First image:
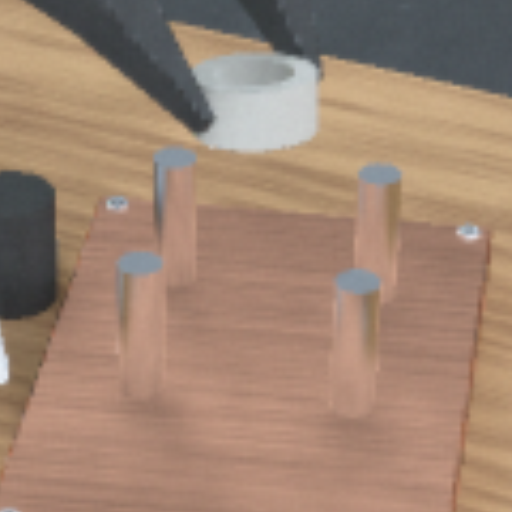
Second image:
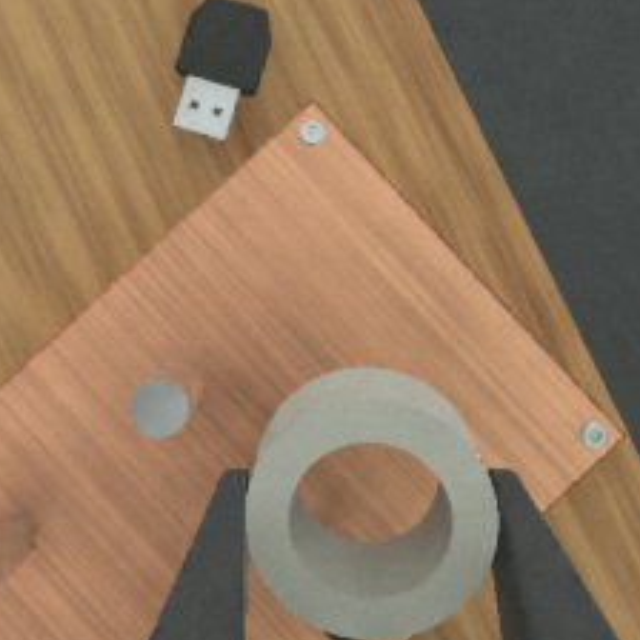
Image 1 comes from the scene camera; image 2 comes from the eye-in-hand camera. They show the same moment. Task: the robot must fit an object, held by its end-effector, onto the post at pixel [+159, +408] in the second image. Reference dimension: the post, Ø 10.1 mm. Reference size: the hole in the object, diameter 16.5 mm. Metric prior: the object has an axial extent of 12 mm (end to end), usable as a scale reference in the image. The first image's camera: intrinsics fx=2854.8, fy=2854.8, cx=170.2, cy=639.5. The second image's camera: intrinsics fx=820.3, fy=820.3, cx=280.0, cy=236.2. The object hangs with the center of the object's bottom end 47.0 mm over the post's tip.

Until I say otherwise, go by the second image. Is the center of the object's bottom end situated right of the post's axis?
Yes
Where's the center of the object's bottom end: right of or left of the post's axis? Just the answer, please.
Right
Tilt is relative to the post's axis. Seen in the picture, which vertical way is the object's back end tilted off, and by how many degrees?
Down, 8°
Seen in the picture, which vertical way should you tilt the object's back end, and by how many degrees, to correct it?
Up, 8°
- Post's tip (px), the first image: (358, 281)
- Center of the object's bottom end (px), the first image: (254, 130)
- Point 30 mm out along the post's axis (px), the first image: (363, 158)
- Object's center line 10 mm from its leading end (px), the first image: (253, 82)
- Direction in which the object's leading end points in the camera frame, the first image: [0.03, 0.87, 0.49]
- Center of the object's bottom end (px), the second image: (366, 474)
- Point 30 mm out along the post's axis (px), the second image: (126, 447)
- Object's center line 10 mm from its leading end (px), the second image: (369, 512)
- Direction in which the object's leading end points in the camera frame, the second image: [0.07, -0.11, 0.99]
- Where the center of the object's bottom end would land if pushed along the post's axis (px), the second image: (337, 404)
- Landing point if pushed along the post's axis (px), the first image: (250, 329)
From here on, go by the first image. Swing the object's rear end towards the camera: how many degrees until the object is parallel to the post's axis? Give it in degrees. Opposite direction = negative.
9
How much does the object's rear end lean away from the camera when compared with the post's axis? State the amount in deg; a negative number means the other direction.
9
